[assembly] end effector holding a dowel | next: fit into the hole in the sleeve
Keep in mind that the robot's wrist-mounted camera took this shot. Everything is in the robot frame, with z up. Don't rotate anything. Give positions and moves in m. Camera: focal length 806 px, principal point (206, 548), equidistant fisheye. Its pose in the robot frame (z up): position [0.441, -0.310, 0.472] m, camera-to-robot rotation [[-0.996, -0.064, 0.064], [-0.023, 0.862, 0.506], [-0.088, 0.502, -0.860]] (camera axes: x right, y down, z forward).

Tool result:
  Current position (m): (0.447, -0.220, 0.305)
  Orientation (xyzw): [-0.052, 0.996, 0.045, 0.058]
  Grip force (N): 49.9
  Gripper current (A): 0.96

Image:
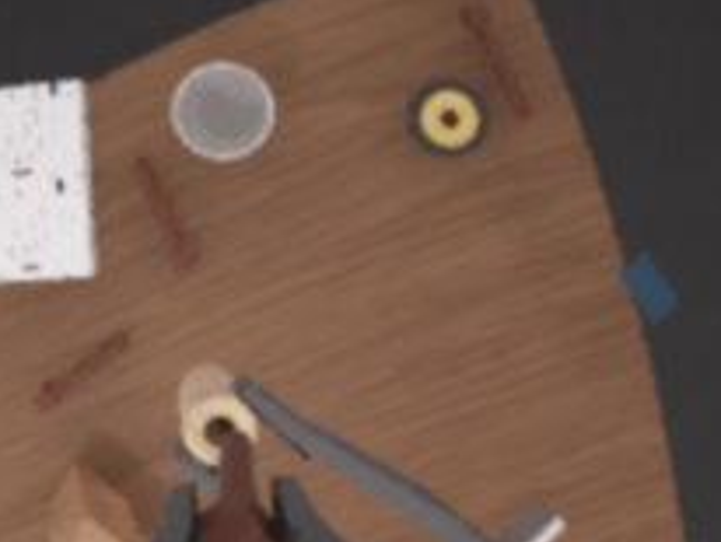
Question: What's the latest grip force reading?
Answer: 49.9 N

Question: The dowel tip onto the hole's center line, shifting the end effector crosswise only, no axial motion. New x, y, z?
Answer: (0.450, -0.219, 0.306)
